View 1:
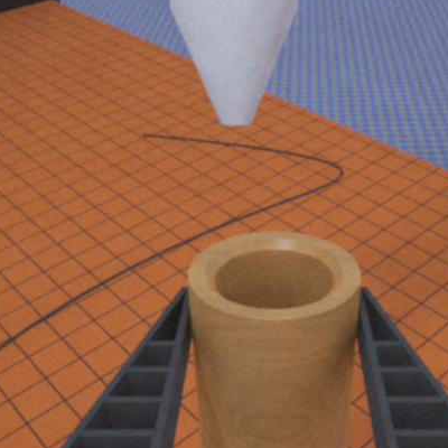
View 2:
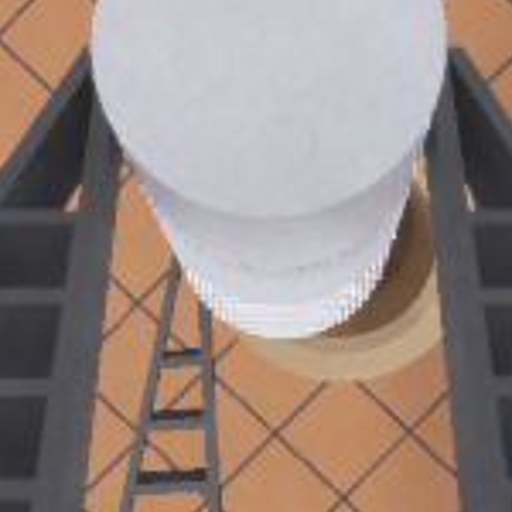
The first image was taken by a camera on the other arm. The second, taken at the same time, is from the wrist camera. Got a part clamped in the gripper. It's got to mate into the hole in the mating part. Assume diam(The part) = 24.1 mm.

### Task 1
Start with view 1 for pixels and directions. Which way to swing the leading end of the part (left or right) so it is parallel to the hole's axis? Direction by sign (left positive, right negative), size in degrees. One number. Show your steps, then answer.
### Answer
Leading end at (236, 123)
10 mm back along its center line: (235, 71)
If it were straight, that would be at (234, 73)
The difference has a component of 0.3 px right
At about 5.13 px/mm, that's 0.3 / 5.13 = 0.1 mm
Its tail end leans asin(0.1 / 10) = 1° that way, so its leading end points left
Answer: -1
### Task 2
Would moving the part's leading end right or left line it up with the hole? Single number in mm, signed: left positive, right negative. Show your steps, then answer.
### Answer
Leading end at (236, 123), hole at (274, 270)
Gap along the axis ≈ 33.9 mm
Pushed straight in, it lands at (240, 268)
Its miss has a component of 33.9 px left
Scale that way ≈ 4.42 px/mm
Offset = 33.9 / 4.42 = 7.7 mm
Answer: -7.7
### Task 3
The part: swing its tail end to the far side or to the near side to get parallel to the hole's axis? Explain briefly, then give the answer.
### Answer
If it were straight, the part would be seen about 72° from end-on
It's seen about 83° from end-on
Its tail end leans 83 - 72 = 11° to the far side, so its leading end points to the near side
Answer: near side
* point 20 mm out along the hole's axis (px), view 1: (274, 188)
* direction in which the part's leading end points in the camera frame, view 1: [0.00, 0.95, 0.32]
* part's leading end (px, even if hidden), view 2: (285, 254)
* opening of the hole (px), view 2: (340, 241)
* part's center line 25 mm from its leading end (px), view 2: (283, 226)
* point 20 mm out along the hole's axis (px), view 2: (344, 249)
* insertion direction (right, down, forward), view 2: [-0.02, 0.08, 1.00]
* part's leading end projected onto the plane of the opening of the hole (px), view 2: (285, 239)
